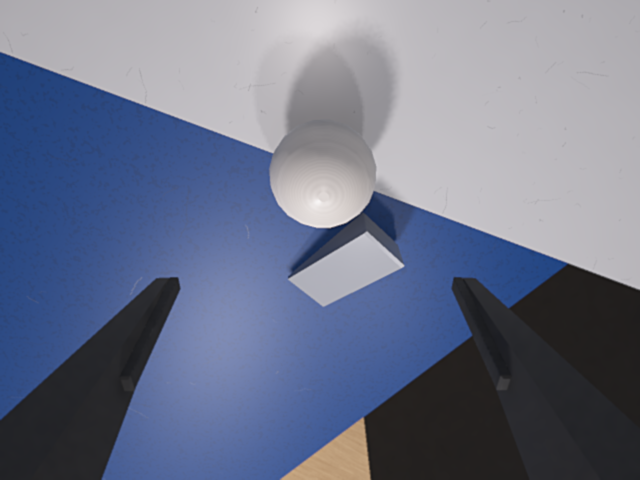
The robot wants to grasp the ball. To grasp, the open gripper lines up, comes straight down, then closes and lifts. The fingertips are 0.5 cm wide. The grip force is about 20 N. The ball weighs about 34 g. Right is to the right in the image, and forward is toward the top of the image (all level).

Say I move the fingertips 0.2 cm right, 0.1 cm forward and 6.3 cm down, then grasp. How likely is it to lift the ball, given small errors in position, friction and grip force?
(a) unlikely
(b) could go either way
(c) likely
a

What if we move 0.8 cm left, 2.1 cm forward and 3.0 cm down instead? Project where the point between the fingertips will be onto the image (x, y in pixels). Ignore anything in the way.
[292, 175]

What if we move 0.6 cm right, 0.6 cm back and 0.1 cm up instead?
[335, 300]

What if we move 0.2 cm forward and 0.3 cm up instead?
[315, 282]

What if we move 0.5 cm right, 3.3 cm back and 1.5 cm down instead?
[331, 332]
